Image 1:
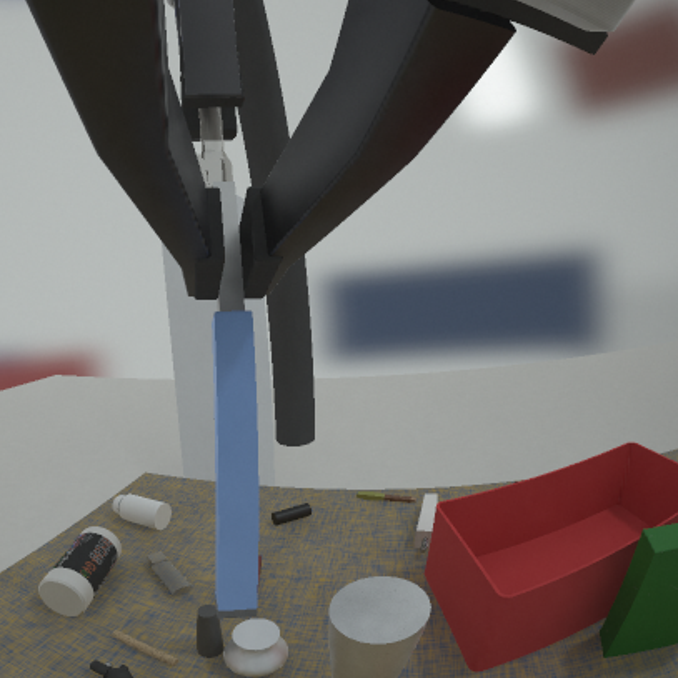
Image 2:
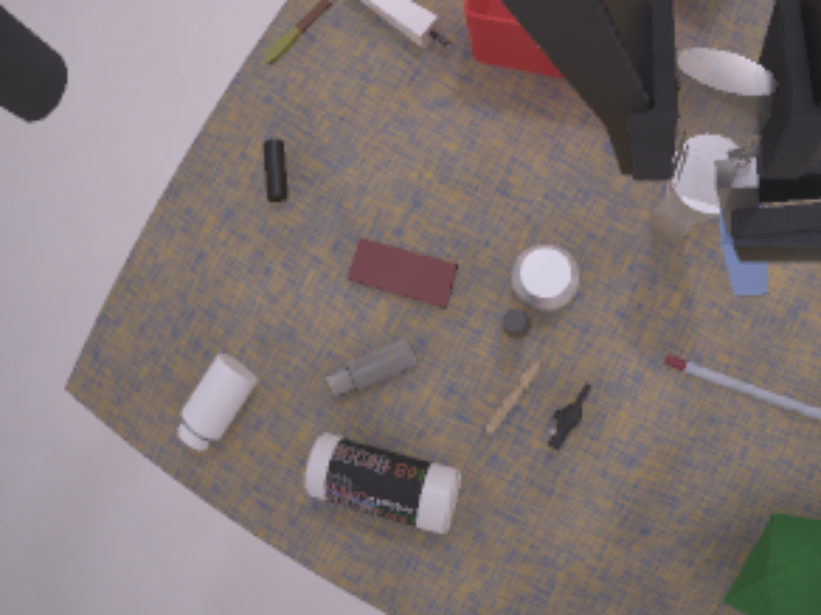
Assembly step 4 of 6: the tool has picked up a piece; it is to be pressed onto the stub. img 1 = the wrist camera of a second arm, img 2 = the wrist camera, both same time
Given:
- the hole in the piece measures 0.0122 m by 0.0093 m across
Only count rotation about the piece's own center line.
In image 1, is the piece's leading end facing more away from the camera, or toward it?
toward
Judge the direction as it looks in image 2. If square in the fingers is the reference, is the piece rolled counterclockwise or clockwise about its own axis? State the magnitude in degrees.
clockwise, 20°
